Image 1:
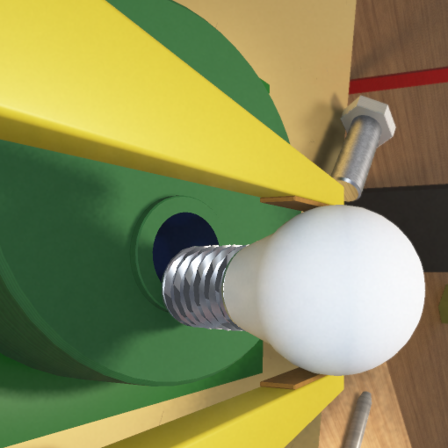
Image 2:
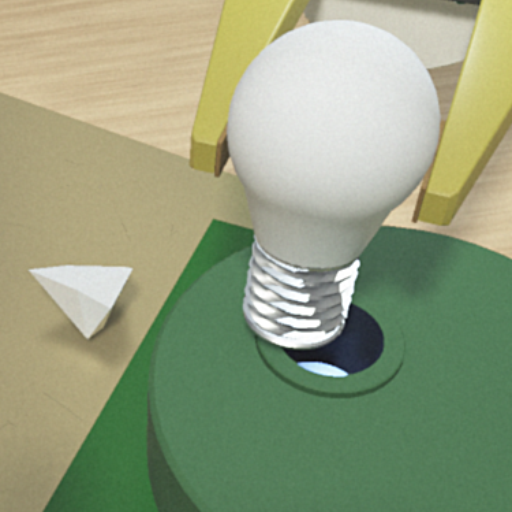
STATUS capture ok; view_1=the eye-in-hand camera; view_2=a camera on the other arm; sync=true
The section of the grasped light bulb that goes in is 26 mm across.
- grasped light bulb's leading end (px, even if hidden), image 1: [196, 286]
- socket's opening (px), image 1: [189, 254]
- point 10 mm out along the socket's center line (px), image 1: [215, 254]
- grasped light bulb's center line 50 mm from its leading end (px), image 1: [327, 289]
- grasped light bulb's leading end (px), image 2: [292, 318]
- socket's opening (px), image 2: [330, 335]
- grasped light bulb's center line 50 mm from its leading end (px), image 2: [327, 146]
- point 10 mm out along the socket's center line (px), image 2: [336, 307]
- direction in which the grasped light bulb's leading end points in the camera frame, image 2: [-0.02, 0.77, 0.64]
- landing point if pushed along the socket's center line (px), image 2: [290, 325]
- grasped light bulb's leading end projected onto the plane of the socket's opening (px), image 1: [190, 286]
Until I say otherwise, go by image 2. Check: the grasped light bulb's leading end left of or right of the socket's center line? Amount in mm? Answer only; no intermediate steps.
left, 10 mm
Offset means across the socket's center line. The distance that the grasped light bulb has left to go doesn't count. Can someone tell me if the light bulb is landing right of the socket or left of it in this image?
It's landing left of it.
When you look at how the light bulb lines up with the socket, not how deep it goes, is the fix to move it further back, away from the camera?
No
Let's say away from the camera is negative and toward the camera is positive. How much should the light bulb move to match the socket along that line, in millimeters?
+1 mm
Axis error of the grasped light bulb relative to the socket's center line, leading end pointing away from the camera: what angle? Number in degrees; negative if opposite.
-7
